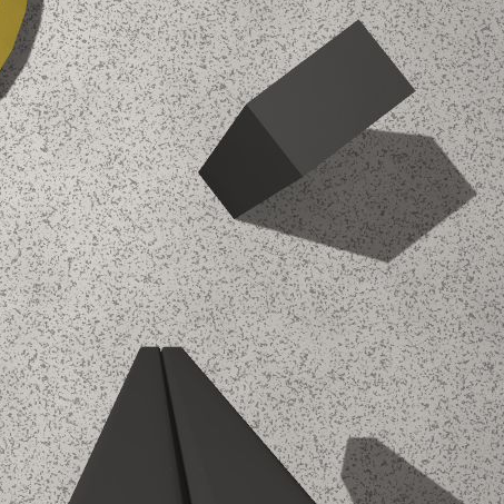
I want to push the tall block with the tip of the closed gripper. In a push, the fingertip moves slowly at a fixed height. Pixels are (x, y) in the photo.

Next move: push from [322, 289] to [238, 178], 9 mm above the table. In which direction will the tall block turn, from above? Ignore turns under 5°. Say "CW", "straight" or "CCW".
CW

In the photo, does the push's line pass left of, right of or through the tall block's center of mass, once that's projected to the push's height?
Left of it
